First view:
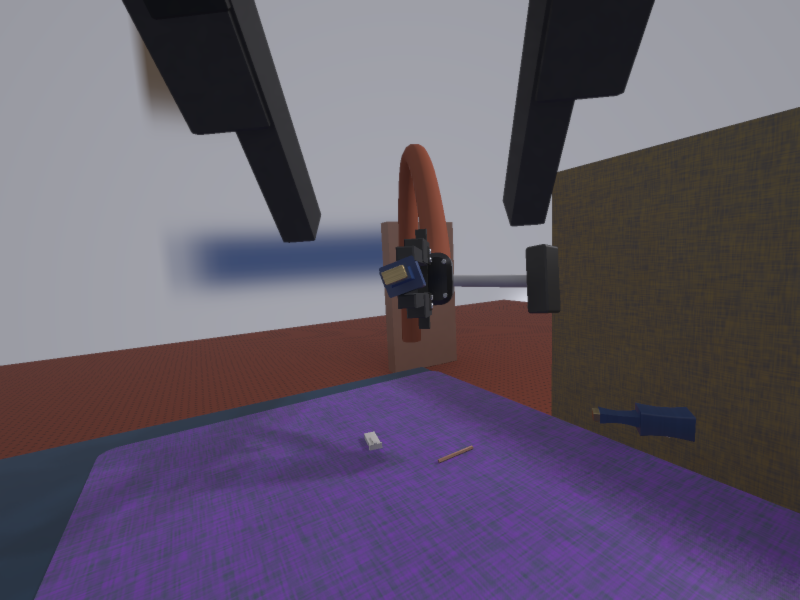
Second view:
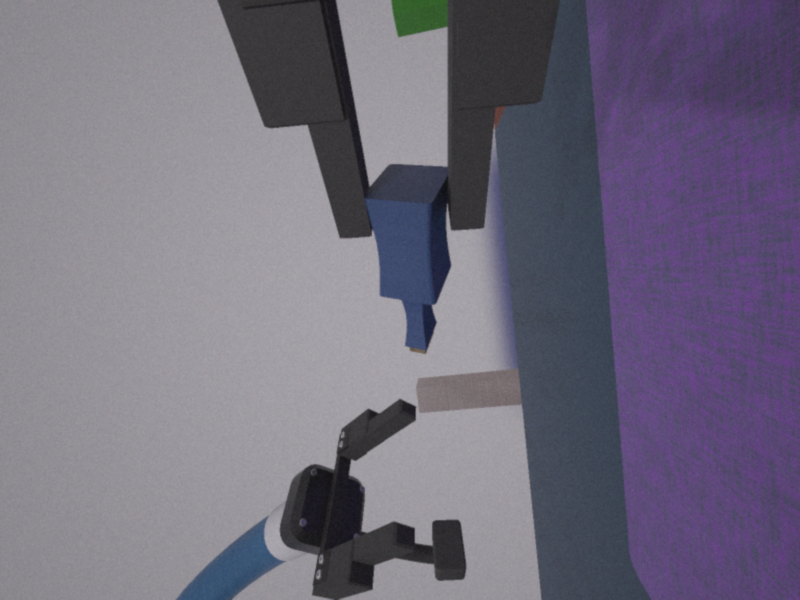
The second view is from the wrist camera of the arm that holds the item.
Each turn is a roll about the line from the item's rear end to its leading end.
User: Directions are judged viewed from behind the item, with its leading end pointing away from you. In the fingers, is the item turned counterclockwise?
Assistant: no
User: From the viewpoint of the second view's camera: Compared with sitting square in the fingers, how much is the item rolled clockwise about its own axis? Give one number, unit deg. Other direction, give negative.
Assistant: +19
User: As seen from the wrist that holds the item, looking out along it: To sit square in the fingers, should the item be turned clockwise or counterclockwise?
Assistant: counterclockwise
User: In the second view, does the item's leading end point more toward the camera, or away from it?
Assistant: away
